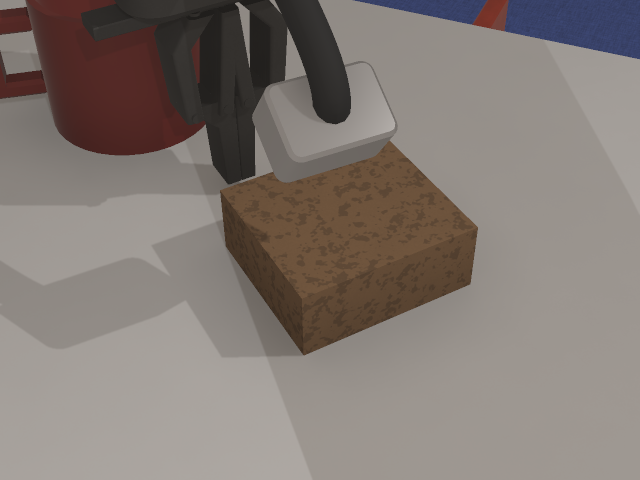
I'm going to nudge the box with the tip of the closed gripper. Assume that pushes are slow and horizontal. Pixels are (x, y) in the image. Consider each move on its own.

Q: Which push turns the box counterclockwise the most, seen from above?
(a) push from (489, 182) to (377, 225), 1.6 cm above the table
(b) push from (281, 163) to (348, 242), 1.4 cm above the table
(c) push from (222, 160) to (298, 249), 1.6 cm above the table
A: (c)
